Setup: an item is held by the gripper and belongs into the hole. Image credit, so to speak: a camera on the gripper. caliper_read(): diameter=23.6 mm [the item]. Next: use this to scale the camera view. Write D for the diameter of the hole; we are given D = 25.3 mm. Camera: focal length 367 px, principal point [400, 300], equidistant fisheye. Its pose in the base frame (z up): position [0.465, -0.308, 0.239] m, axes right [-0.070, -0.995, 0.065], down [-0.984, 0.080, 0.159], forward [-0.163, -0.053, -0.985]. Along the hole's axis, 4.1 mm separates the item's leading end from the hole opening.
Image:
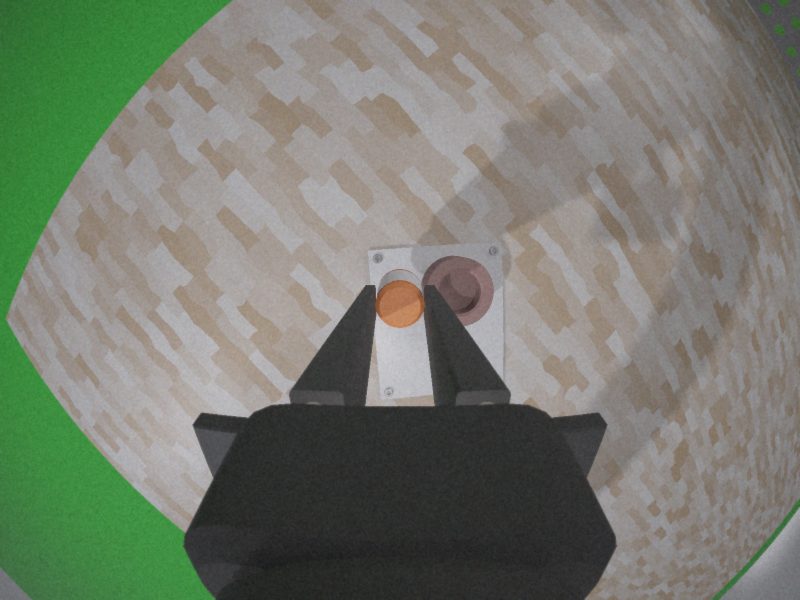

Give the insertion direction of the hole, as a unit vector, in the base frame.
[0.00, 0.00, -1.00]
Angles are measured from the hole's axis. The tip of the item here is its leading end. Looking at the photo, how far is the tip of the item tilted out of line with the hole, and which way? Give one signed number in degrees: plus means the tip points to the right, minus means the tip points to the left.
4°
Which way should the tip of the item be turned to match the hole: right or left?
Left
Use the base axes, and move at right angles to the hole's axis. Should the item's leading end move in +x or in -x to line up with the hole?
-x
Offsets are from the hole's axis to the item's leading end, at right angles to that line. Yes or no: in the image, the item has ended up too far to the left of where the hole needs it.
Yes
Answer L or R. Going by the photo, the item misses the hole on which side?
L
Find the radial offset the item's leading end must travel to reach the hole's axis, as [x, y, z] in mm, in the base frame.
[-5.4, -34.5, 0.0]
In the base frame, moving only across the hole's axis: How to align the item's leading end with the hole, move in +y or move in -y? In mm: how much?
-y, 34.5 mm
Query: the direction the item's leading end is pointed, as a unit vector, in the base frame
[0.18, -0.08, -0.98]
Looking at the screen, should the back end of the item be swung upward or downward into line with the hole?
upward
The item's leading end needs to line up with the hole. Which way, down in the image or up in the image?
down
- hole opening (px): [460, 292]
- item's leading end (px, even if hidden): [400, 288]
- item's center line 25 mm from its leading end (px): [400, 304]
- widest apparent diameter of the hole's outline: 44 px
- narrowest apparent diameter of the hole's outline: 42 px
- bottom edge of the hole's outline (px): [459, 314]
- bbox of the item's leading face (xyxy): [382, 271, 417, 305]
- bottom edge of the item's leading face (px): [400, 305]
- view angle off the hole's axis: 15 degrees
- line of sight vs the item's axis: 18 degrees
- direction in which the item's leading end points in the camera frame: [0.00, -0.34, 0.94]
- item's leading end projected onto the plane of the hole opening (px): [399, 287]
